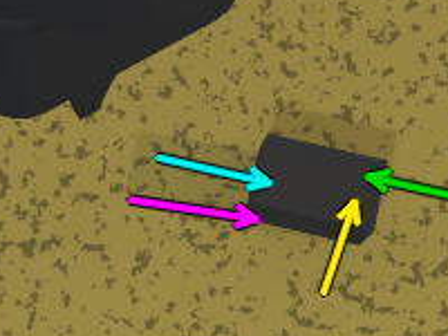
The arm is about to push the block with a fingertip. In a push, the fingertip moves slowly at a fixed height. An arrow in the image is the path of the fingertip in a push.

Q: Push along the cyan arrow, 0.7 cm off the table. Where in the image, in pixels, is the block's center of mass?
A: (314, 190)

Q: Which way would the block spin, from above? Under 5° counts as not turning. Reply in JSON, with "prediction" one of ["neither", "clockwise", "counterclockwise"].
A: {"prediction": "neither"}
